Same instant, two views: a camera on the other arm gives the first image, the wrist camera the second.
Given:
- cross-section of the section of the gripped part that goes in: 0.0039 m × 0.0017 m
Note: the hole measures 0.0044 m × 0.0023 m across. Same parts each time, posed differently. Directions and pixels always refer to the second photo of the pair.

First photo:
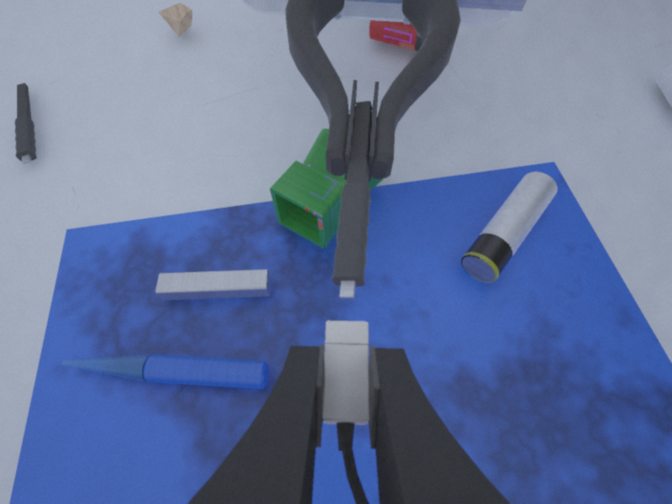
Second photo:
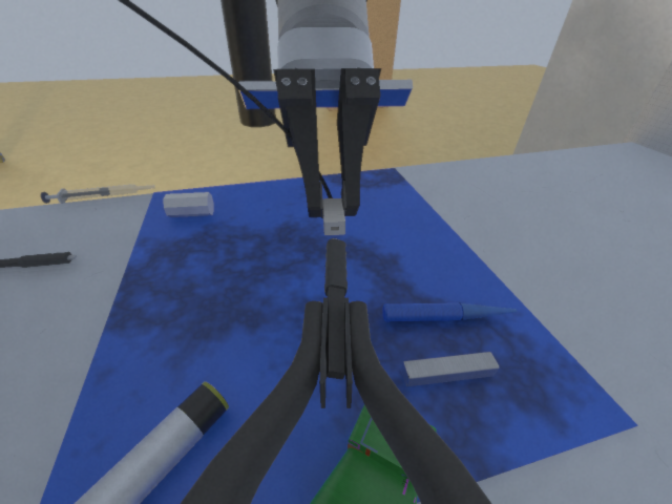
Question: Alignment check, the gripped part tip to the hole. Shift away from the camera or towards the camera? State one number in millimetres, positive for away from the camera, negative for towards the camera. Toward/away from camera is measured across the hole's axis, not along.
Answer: -1.2
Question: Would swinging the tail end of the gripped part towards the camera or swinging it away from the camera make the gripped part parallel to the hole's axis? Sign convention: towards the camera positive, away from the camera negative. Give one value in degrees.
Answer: -3
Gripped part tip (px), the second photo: (335, 240)
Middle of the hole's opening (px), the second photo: (334, 228)
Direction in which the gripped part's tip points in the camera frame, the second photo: [0.00, -0.58, 0.81]

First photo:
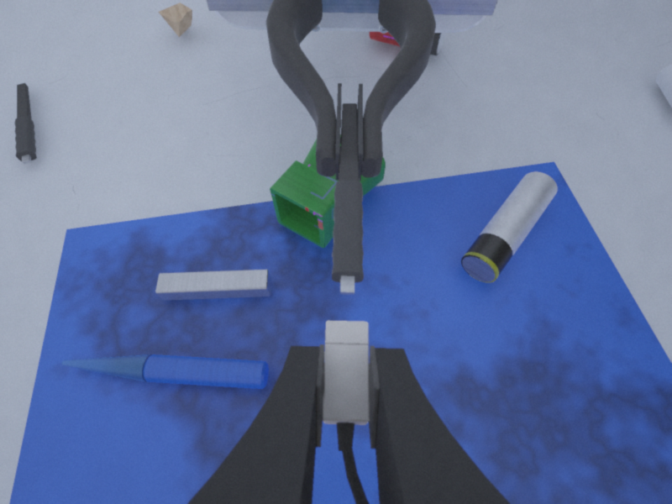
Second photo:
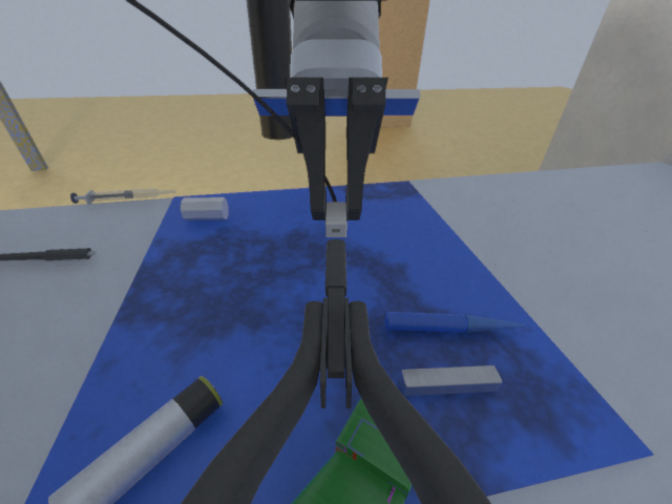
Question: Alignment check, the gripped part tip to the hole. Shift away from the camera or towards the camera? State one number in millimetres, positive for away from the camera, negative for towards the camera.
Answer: 0.1
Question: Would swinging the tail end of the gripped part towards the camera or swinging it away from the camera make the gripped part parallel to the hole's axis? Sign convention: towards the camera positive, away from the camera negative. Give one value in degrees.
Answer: 0
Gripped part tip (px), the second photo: (335, 240)
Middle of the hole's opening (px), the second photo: (336, 230)
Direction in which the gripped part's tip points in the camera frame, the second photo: [0.00, -0.58, 0.81]

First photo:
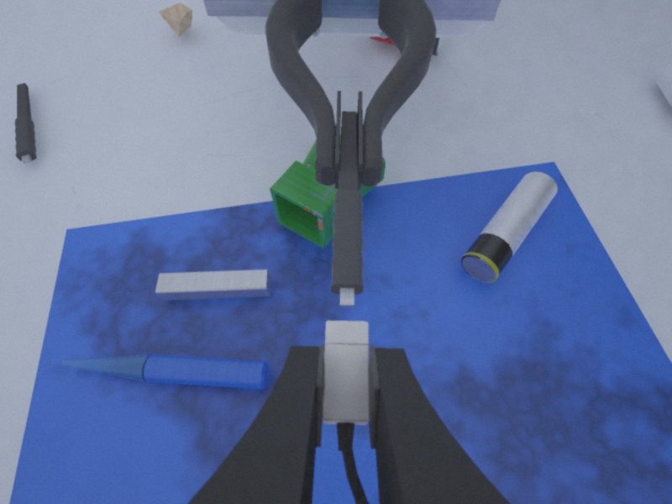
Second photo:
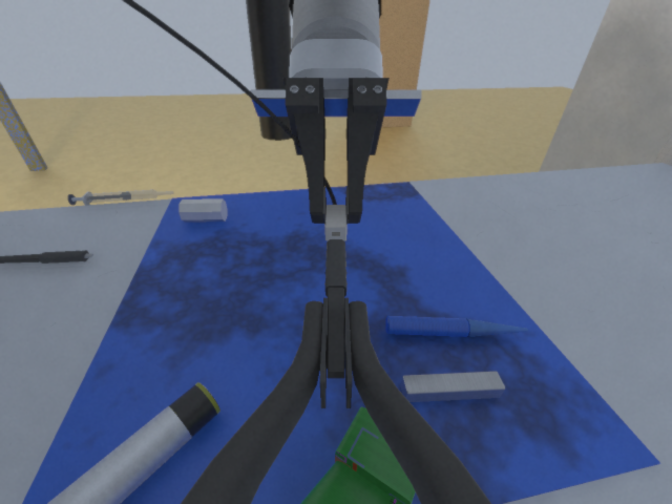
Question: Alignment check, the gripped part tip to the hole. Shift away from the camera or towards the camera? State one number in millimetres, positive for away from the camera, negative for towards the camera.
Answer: 0.0
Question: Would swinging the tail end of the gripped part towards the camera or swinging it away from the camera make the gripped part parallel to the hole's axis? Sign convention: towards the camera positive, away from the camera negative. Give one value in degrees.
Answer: 0
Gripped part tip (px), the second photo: (335, 240)
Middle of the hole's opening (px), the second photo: (336, 234)
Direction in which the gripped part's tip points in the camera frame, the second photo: [0.00, -0.58, 0.81]

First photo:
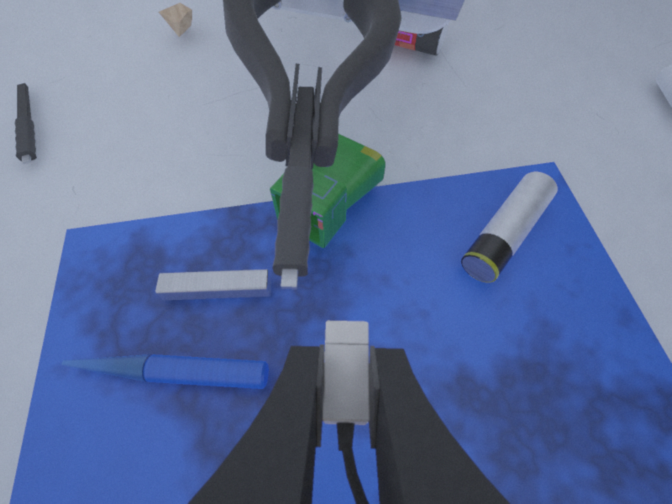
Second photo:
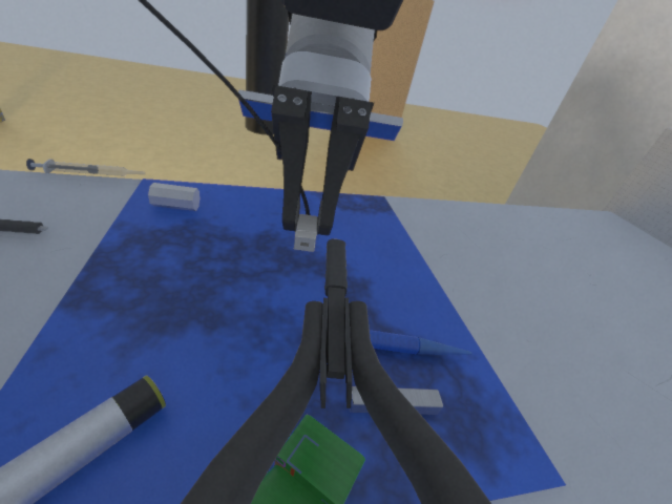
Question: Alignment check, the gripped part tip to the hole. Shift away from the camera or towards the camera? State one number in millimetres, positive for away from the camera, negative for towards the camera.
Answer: 8.4
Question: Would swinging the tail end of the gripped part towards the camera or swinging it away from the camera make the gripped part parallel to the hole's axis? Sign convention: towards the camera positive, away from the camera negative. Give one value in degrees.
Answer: 0
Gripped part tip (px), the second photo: (336, 240)
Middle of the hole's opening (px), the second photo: (304, 244)
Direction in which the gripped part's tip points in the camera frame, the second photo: [0.00, -0.58, 0.81]
